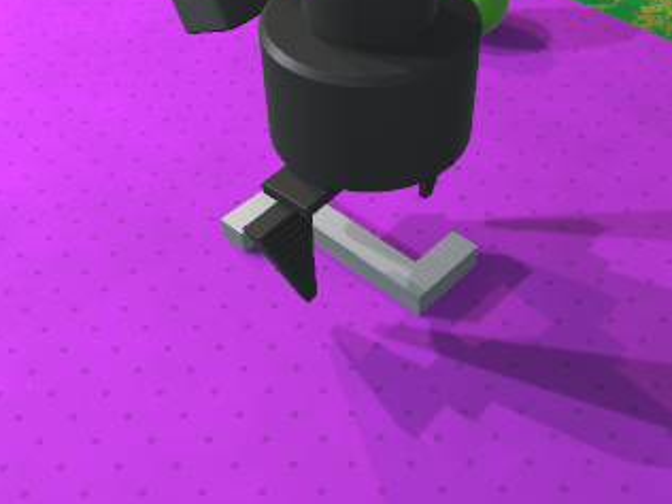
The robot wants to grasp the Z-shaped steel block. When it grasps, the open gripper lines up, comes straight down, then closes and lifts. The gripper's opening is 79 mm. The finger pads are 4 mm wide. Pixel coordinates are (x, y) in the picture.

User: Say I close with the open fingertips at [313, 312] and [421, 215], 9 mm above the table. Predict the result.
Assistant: It's held firmly, and lifts cleanly.
